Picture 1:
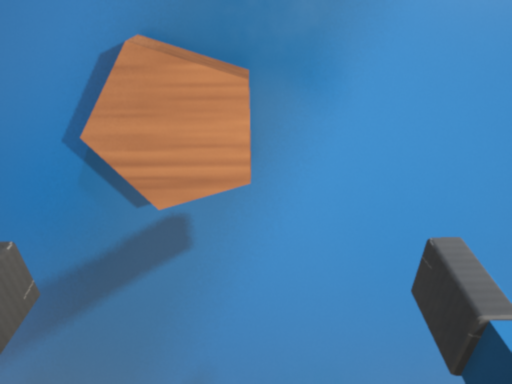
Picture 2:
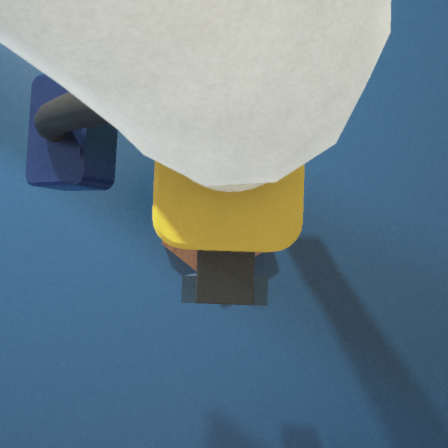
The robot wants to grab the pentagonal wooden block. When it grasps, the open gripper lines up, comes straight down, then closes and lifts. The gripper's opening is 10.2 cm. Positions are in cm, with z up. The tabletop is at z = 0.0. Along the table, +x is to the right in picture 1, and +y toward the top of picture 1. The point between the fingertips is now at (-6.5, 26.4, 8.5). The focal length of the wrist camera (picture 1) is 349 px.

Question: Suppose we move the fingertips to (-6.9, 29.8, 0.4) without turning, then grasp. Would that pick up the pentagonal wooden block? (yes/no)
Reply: no

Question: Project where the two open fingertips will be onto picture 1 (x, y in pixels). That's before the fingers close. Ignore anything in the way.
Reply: (101, 64) and (353, 61)
